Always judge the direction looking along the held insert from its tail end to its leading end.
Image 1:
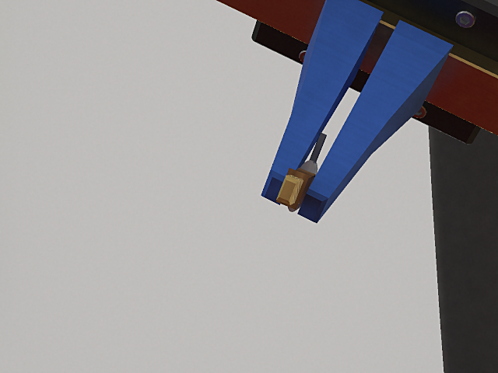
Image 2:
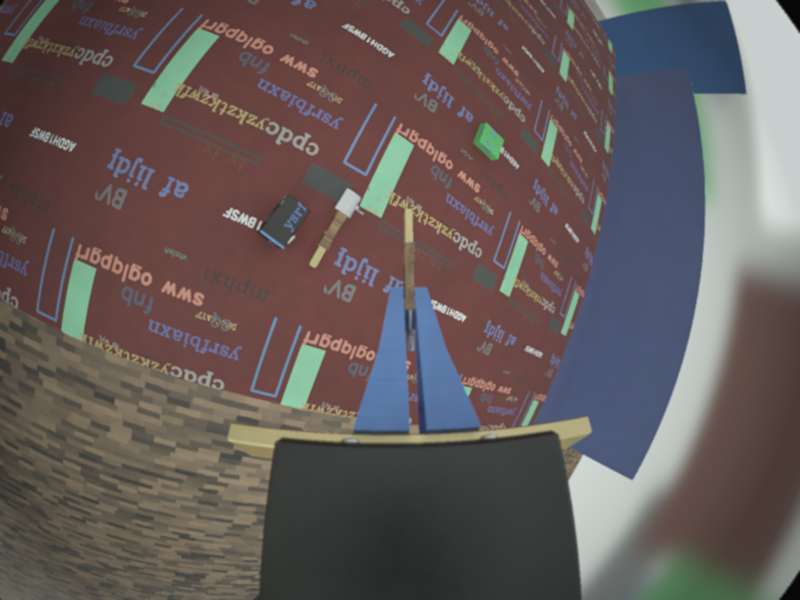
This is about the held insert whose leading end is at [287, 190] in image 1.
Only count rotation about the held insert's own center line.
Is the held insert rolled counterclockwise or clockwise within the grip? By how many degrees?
Clockwise, 4.6 degrees

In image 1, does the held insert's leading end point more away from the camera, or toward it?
Toward

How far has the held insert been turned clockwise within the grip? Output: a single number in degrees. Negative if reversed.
4.6
